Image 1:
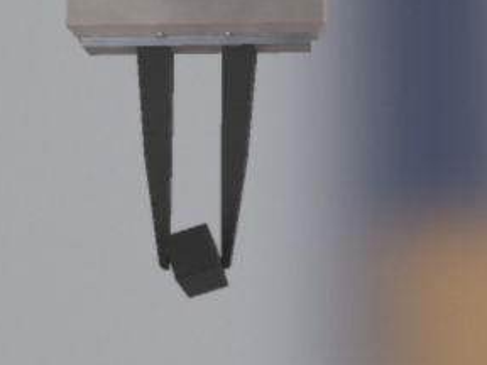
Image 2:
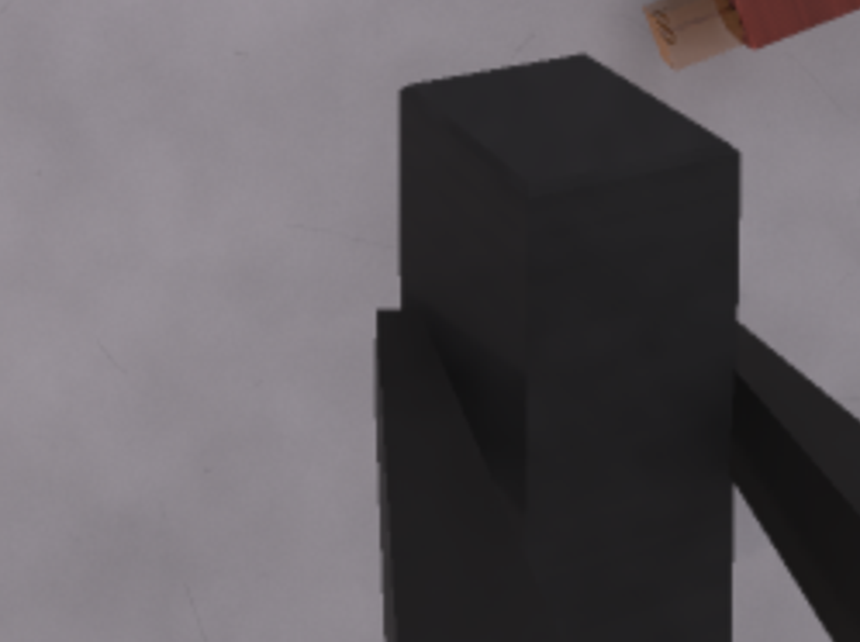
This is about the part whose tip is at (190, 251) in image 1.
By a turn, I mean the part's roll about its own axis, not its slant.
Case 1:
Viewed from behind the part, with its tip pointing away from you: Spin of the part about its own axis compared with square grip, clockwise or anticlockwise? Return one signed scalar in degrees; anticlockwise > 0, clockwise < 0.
-17.9

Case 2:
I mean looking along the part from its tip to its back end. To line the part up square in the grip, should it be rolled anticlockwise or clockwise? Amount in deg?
Clockwise, 17.9°

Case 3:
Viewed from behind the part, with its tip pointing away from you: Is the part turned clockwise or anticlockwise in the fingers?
Clockwise

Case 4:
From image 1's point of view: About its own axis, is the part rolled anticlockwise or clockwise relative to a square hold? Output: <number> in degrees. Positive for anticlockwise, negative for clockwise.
17.9
